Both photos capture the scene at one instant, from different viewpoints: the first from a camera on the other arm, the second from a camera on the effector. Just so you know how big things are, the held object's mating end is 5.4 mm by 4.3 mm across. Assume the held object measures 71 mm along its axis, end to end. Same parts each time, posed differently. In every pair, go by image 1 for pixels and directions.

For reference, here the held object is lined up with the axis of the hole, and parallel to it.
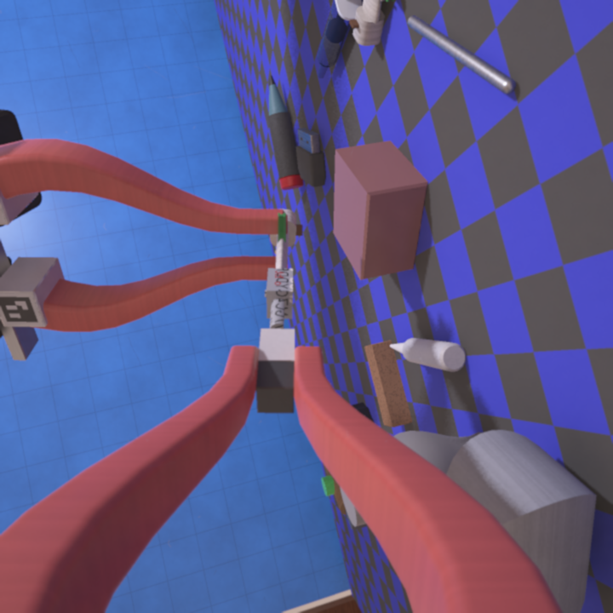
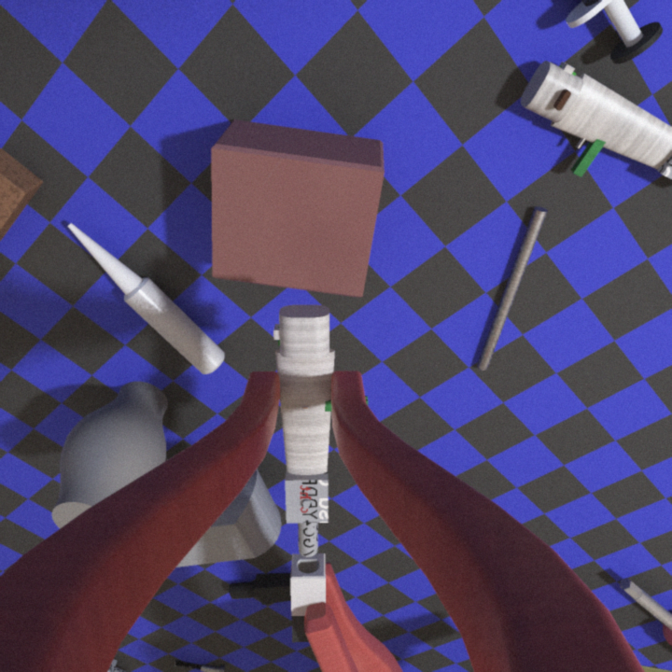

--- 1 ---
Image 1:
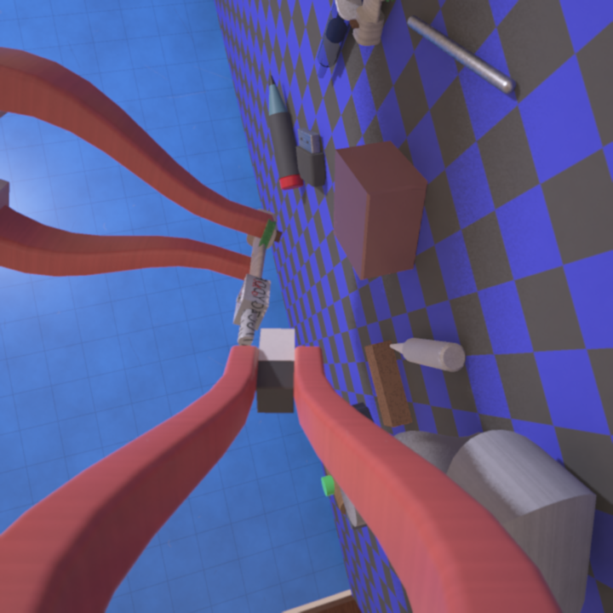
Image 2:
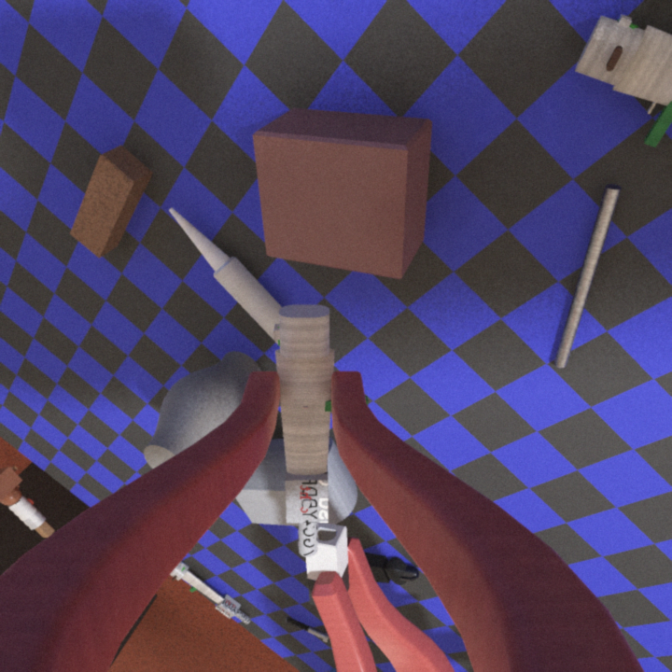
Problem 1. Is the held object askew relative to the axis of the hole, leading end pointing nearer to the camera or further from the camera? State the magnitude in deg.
3° further

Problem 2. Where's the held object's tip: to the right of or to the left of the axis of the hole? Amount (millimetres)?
9.2 mm left

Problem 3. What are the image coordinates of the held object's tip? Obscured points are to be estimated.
(246, 342)

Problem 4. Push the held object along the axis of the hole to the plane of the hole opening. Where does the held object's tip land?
(246, 345)

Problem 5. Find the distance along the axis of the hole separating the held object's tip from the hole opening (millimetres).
1.1

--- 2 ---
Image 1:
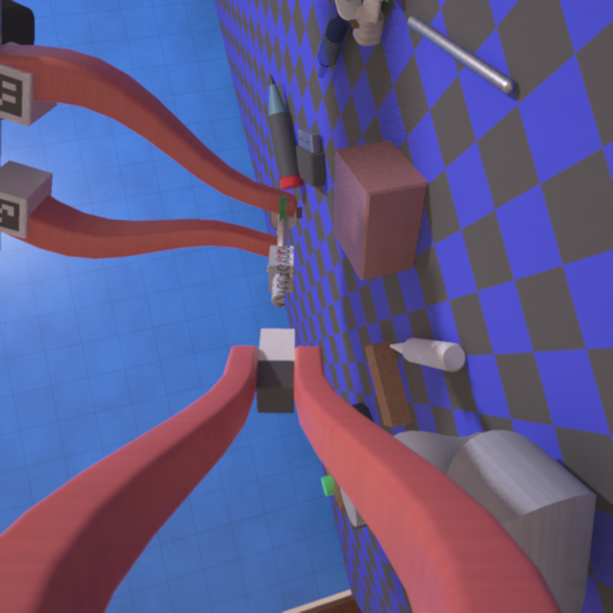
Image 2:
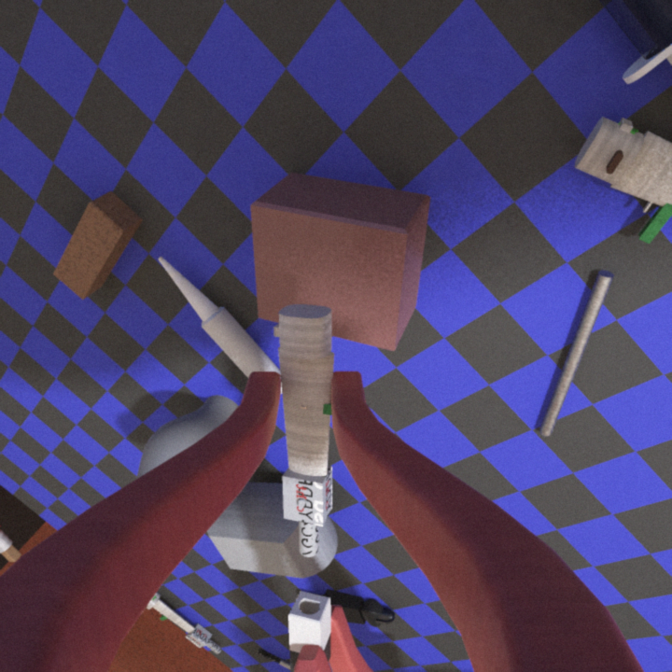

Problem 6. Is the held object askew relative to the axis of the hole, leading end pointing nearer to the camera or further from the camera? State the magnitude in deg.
0°

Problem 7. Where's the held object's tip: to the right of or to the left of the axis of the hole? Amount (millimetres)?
0.0 mm

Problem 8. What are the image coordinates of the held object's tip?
(279, 300)

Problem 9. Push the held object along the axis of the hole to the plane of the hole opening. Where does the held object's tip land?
(278, 340)

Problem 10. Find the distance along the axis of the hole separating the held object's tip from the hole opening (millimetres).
19.9

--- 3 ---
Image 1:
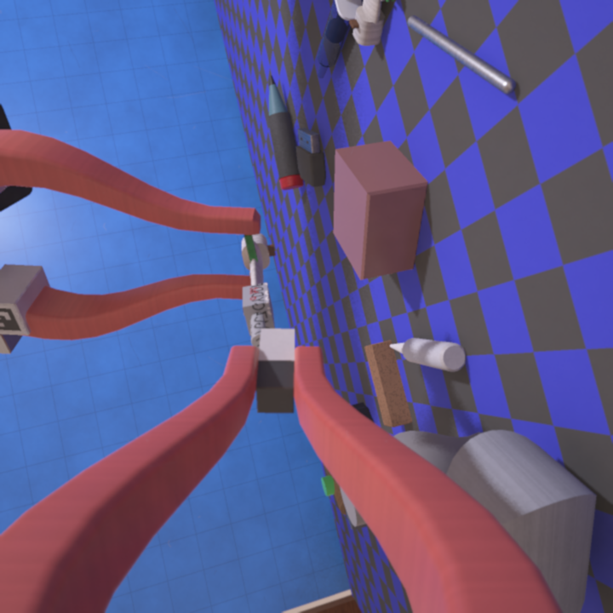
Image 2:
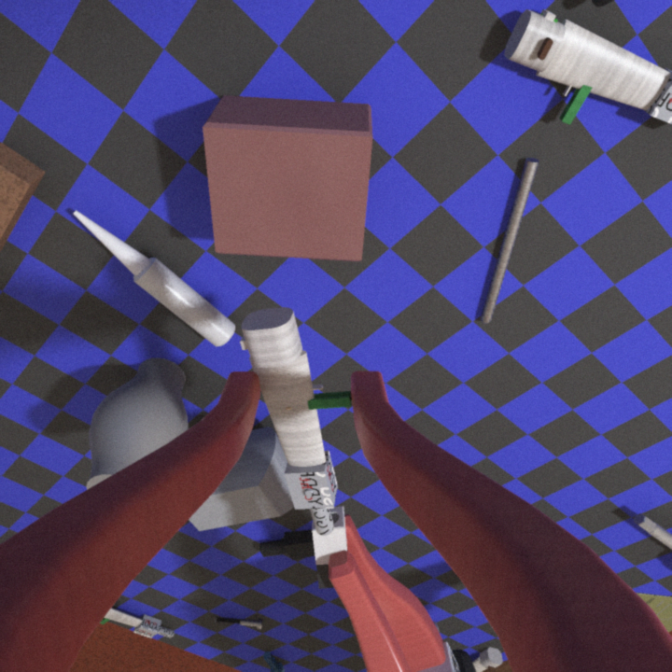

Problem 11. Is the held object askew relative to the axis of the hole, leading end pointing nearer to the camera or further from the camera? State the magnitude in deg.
7° nearer

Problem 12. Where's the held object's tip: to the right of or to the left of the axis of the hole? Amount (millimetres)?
5.2 mm left

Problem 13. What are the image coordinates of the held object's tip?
(260, 341)

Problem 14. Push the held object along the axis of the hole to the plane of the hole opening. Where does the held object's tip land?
(260, 342)

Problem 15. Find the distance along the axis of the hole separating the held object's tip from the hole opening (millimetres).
0.5

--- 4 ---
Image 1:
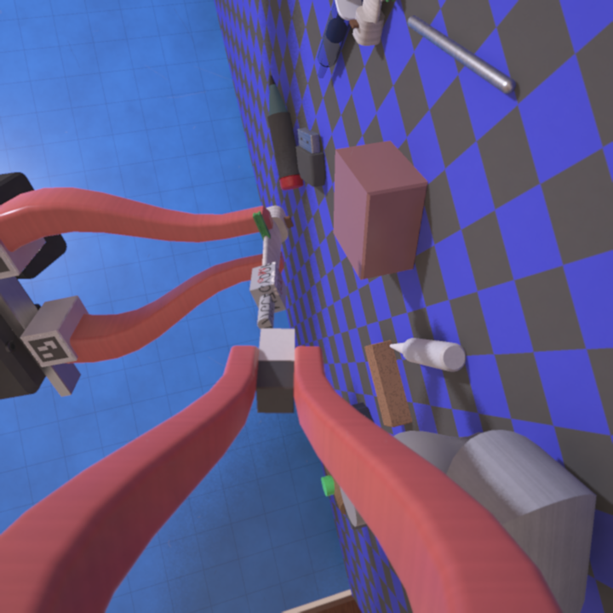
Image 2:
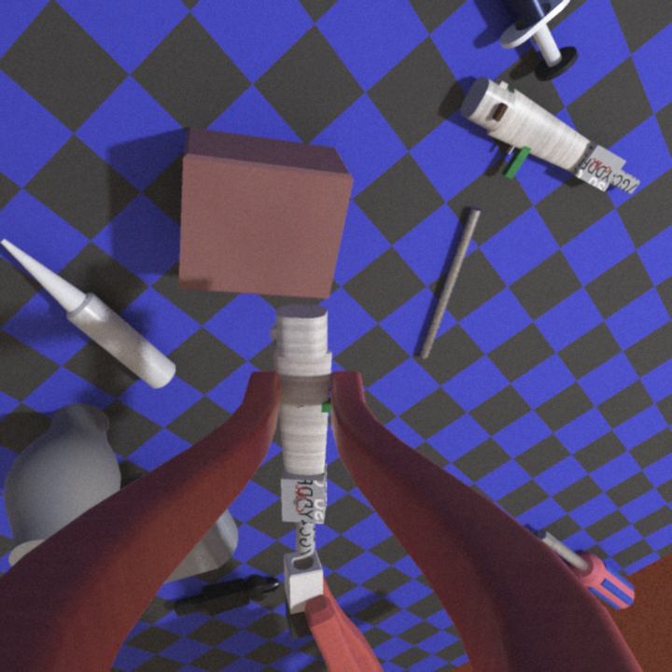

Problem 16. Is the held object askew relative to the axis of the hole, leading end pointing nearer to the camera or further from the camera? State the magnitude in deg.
0°

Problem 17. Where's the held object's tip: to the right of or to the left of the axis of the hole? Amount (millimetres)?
3.9 mm left

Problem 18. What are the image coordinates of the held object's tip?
(266, 324)

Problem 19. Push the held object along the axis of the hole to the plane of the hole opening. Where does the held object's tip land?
(264, 340)

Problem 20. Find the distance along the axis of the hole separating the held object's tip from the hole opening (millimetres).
7.5
